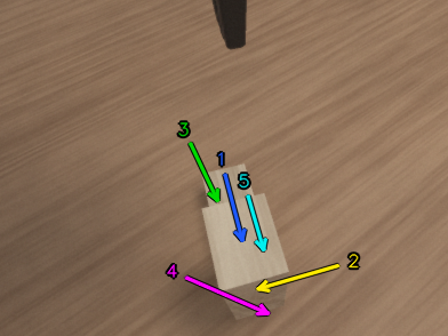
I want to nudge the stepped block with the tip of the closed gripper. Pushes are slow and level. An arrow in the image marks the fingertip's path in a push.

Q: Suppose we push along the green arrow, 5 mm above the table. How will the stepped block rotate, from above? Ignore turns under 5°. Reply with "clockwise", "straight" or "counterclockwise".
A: straight
